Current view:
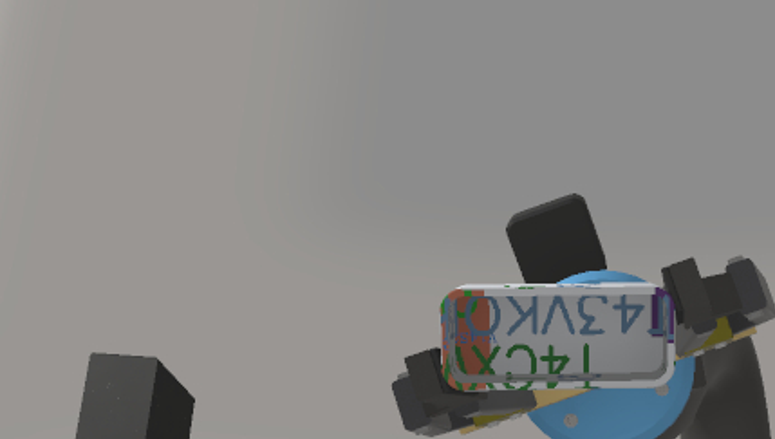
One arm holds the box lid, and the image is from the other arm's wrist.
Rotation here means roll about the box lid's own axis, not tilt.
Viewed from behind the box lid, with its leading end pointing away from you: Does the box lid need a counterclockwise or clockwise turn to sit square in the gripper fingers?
clockwise
